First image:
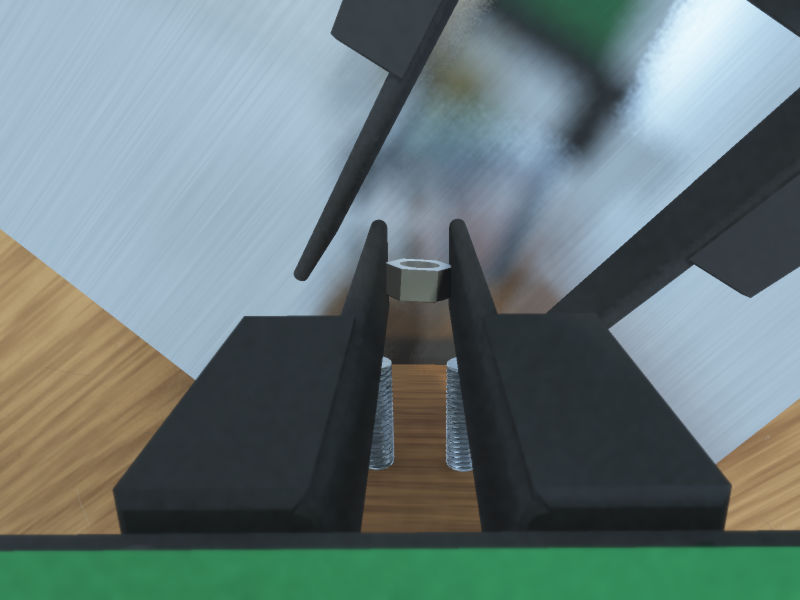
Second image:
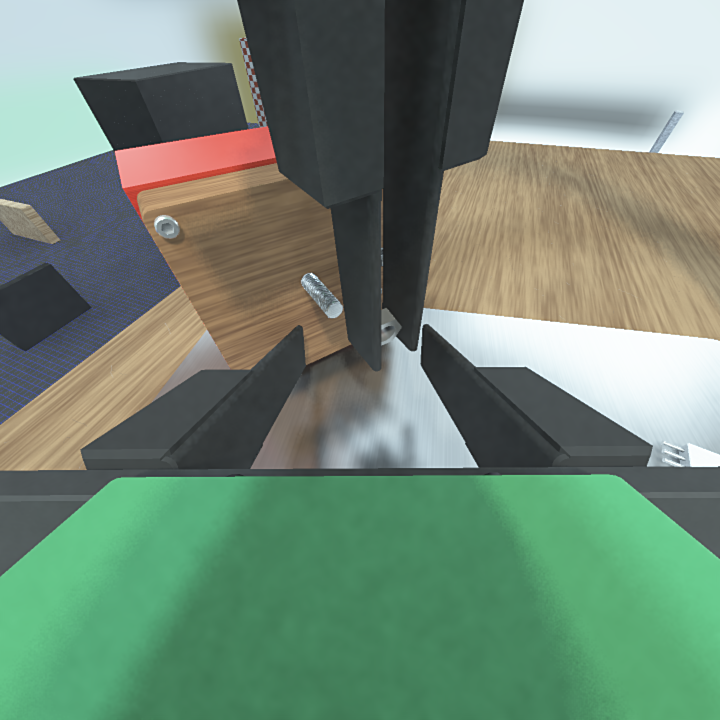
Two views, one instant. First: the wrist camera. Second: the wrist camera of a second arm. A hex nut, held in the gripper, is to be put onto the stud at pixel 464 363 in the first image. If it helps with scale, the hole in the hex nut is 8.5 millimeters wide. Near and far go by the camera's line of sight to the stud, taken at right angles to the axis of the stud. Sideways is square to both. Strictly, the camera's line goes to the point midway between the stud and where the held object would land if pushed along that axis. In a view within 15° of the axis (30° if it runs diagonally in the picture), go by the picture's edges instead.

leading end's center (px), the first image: (417, 295)
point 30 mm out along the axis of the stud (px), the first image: (465, 231)
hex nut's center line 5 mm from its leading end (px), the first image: (419, 272)
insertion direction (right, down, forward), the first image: [0.01, 0.95, 0.31]
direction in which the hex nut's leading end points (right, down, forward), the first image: [-0.06, 0.97, 0.22]
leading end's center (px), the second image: (376, 322)
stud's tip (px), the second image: (335, 310)
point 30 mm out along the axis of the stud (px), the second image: (374, 357)
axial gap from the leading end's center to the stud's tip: 16 mm
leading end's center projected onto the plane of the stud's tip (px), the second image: (355, 300)
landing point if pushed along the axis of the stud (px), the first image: (418, 364)
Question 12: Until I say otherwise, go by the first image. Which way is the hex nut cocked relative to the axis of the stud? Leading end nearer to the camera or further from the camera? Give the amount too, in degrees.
5.8° nearer
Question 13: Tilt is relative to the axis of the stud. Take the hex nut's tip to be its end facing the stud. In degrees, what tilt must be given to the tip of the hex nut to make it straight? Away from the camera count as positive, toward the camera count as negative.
+5.8°
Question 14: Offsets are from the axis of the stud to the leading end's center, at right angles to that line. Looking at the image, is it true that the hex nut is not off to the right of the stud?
Yes
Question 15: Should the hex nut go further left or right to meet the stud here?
right
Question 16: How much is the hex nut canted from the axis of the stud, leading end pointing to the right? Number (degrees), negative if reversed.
-3.6
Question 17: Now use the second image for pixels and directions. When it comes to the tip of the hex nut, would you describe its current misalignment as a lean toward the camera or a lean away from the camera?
Toward
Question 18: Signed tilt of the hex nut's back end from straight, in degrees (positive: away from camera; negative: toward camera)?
+3.3°
